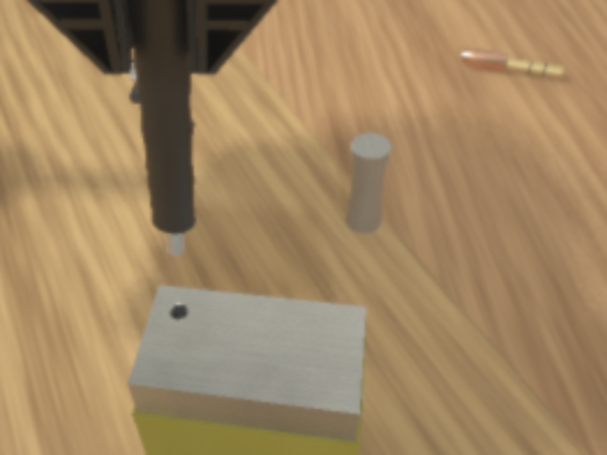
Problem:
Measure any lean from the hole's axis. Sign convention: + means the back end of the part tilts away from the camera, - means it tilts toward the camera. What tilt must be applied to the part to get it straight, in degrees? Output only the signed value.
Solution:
+7
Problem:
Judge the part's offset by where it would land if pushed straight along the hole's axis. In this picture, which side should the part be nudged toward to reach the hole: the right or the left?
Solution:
It should be nudged toward the left.
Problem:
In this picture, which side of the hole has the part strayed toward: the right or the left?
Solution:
It has strayed toward the right.
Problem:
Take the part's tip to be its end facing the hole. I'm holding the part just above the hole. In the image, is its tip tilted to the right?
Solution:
No
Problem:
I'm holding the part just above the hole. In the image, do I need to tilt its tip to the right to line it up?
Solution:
Yes
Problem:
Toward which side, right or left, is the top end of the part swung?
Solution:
right
